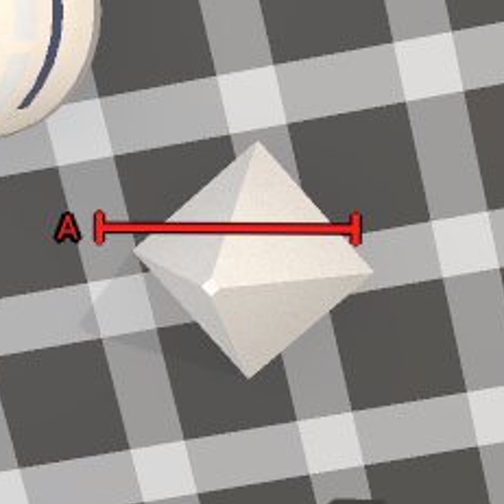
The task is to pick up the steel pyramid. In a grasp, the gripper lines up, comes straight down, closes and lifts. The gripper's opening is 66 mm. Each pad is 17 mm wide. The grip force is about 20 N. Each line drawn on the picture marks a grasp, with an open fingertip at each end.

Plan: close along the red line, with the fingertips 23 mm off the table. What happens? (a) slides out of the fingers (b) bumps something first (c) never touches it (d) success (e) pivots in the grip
a
